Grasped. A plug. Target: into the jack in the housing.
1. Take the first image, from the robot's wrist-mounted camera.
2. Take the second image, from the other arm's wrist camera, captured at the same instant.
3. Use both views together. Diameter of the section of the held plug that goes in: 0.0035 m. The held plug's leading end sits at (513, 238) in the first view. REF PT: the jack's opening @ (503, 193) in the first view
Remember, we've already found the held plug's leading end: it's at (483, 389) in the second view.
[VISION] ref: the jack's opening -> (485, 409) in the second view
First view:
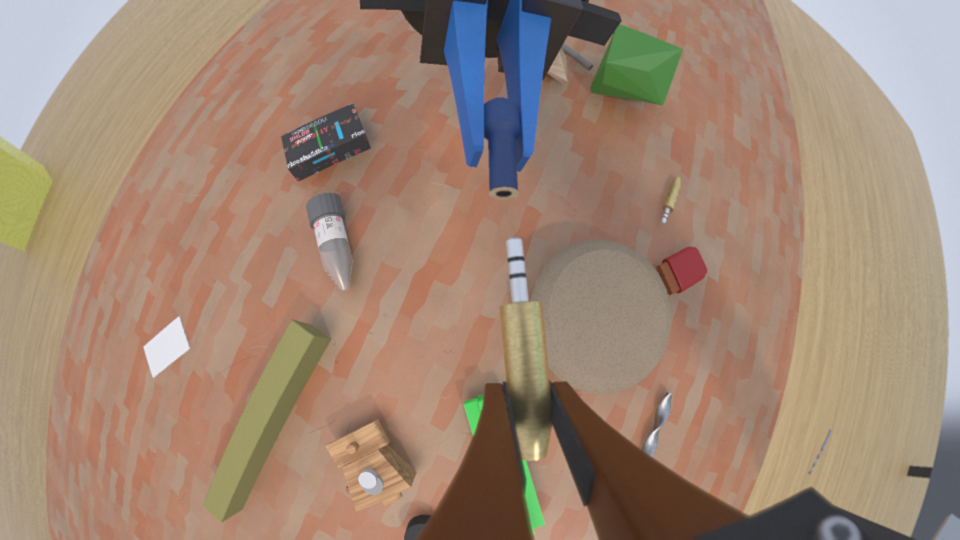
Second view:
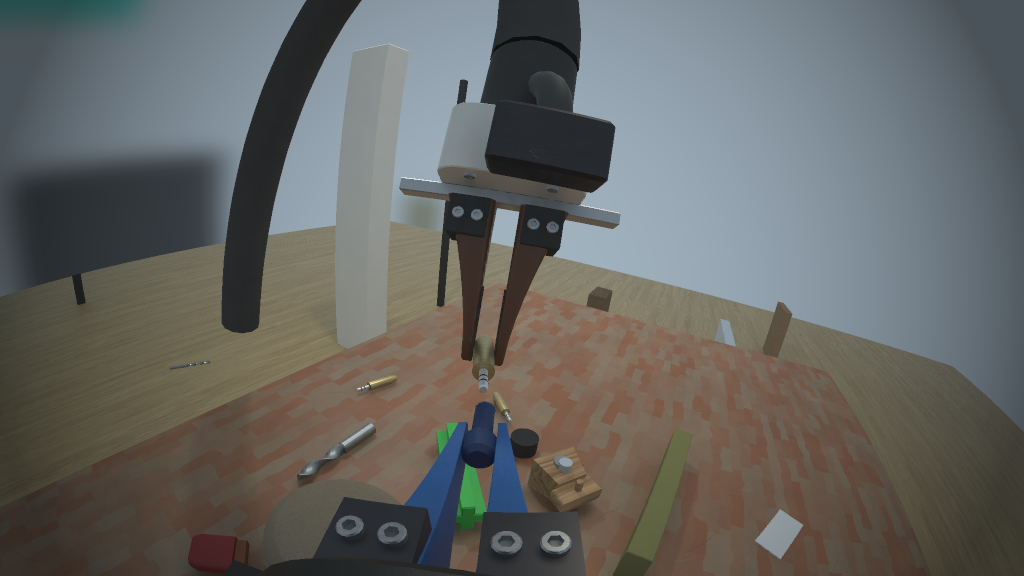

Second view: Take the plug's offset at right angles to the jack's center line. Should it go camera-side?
No.
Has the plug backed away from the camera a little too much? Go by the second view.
No
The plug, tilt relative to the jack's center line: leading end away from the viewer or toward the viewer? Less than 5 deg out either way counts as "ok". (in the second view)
ok
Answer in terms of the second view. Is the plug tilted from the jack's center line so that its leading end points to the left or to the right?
Right
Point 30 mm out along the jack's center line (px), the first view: (508, 329)
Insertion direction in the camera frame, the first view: [-0.01, -0.98, 0.21]
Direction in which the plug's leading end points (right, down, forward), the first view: [-0.09, -0.98, 0.18]
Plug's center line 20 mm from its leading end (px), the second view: (483, 364)
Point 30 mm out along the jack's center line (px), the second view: (490, 368)
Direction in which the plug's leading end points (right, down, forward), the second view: [0.06, 0.25, -0.97]
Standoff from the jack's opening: 11 mm
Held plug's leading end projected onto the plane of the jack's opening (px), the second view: (480, 406)
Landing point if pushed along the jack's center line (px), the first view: (511, 191)
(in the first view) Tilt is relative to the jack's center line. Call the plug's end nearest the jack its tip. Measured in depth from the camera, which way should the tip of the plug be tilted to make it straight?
Away from the camera
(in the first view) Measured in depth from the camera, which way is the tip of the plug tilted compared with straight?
Toward the camera
